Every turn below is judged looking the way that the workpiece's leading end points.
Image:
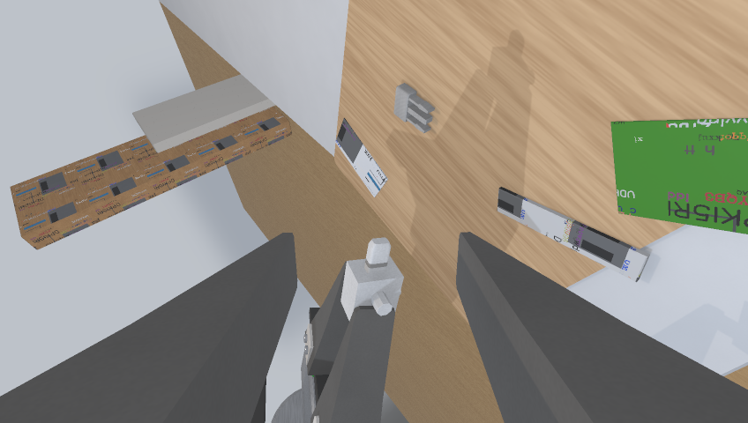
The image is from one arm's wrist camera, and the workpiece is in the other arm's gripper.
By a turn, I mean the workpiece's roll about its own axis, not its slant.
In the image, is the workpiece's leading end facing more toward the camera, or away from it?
toward

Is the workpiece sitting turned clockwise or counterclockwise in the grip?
clockwise
